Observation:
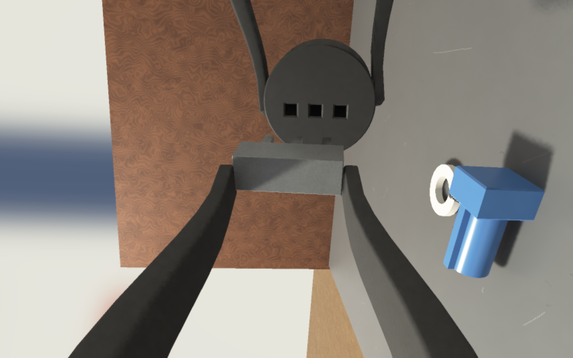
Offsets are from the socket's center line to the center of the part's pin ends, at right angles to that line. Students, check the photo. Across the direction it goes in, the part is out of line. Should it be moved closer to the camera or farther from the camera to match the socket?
Closer

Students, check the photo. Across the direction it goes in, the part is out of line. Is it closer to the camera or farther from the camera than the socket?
Farther

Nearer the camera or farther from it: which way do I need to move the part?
Nearer the camera.

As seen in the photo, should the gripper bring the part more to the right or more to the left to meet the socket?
It should bring it more to the right.
